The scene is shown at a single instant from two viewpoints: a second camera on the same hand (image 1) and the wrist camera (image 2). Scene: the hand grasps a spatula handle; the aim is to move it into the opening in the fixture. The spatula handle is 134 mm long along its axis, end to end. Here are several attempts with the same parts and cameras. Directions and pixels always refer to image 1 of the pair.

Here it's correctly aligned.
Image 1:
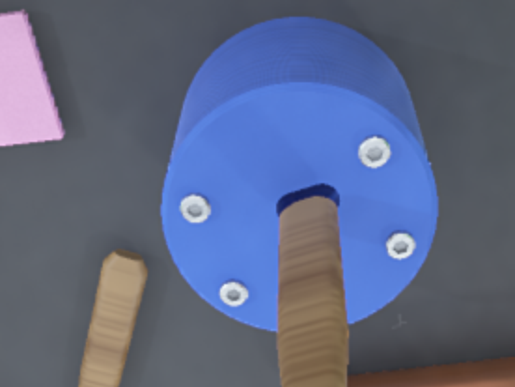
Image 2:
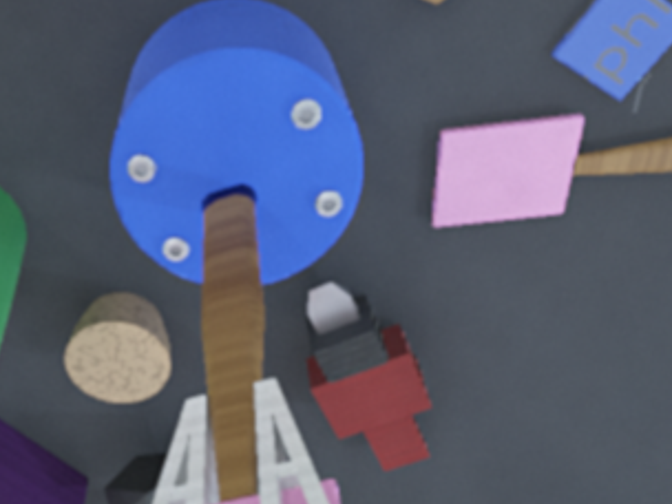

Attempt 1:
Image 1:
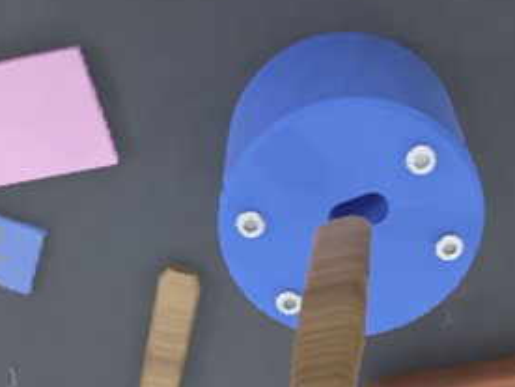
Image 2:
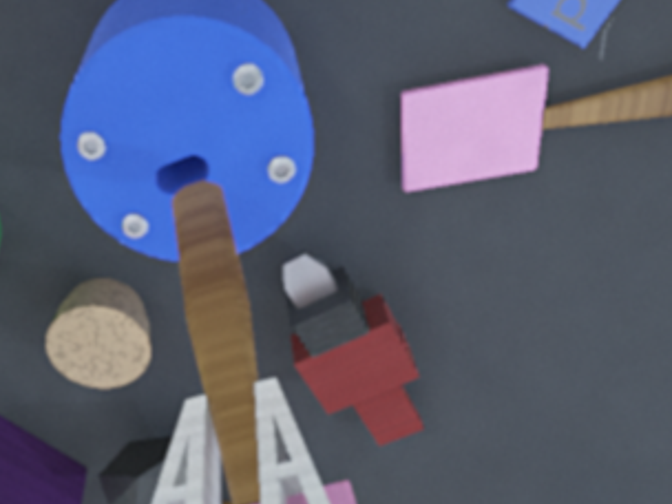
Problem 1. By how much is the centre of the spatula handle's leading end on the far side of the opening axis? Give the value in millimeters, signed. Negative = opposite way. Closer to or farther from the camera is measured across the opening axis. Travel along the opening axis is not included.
-1.3

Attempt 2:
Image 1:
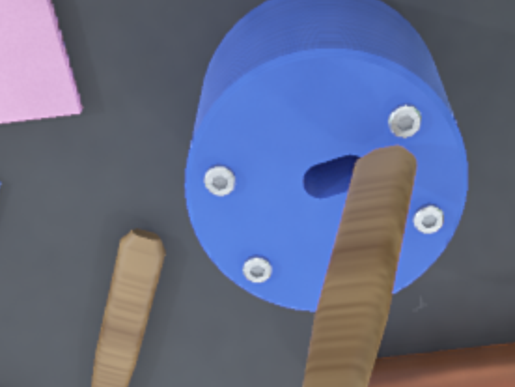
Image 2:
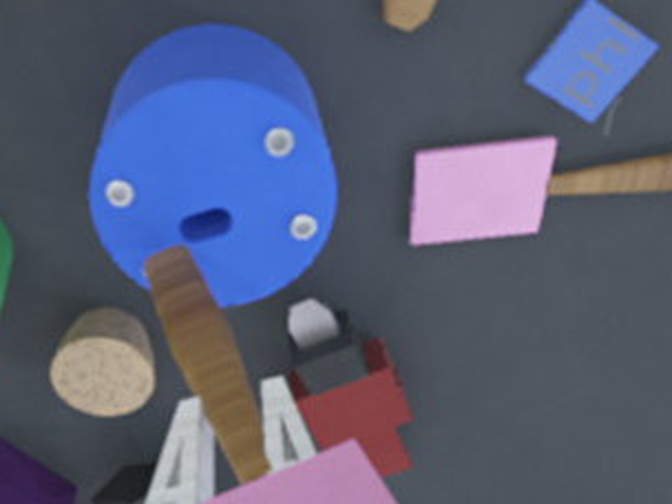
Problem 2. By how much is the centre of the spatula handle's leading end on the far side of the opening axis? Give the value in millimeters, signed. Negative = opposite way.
-4.5

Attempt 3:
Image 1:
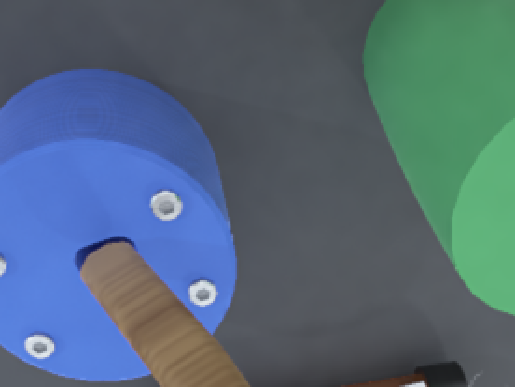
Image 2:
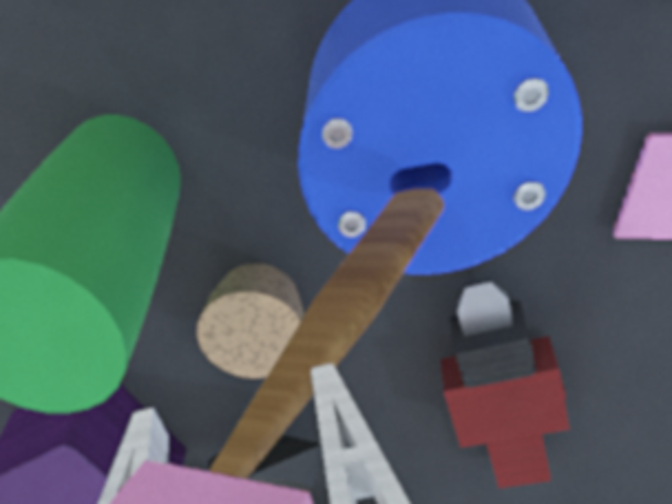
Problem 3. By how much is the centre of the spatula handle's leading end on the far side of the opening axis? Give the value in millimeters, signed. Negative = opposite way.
-2.0
